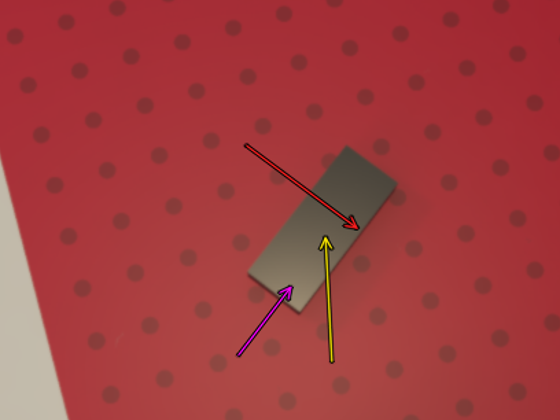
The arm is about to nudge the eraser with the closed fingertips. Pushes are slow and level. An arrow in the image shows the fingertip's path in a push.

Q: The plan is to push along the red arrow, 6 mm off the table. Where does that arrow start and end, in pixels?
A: From (246, 145) to (356, 227)

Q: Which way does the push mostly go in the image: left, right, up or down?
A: right

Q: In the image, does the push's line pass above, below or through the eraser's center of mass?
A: Above it

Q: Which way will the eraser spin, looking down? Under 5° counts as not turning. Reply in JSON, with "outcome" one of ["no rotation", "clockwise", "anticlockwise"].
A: {"outcome": "clockwise"}
